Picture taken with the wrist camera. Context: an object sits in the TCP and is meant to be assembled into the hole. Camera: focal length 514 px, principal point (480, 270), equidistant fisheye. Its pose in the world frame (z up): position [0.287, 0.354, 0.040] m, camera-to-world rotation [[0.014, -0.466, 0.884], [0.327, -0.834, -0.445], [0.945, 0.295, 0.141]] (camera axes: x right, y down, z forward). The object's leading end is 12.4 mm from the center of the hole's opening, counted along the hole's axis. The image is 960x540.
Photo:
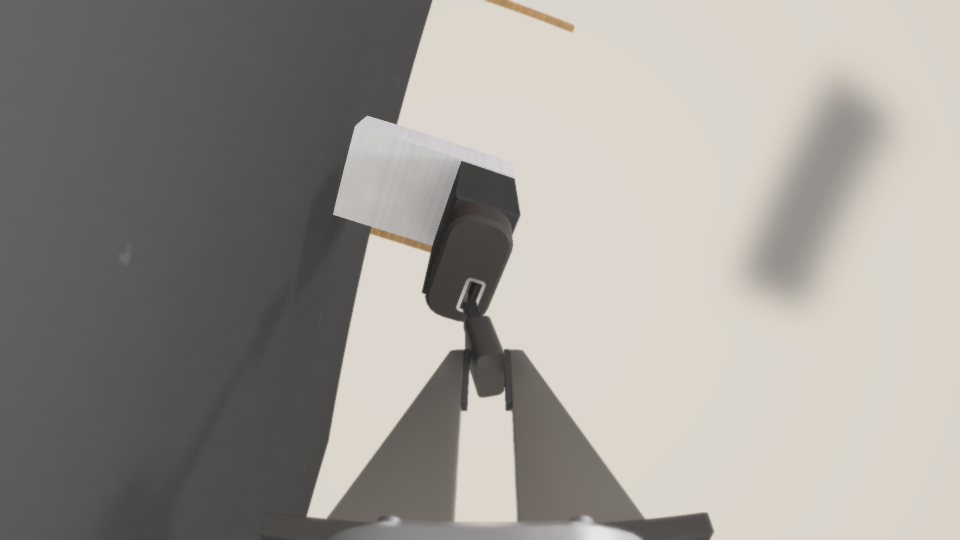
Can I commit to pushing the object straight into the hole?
Not yet. Swing the object's rear end 14.2° left and 4.3° towards the camera, pivoting on its tip. Roll it 19.8° clockwise, as seen from its rear end. Then guide it straight in.

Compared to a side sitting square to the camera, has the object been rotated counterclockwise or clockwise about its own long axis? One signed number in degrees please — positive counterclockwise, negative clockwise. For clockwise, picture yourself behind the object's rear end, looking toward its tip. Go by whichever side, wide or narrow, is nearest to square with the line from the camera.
-14.4

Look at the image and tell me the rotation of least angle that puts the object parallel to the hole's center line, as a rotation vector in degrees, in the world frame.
[0, -15, 0]

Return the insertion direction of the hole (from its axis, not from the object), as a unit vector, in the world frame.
[1.00, 0.00, 0.00]

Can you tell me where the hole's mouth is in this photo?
(470, 296)

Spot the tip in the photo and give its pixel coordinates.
(469, 315)

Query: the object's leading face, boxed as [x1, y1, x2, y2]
[462, 300, 476, 329]

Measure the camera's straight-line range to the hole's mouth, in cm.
18.7 cm

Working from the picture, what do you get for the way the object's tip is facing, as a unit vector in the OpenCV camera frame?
[-0.23, -0.53, 0.82]

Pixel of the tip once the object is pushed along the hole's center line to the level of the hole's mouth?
(470, 296)
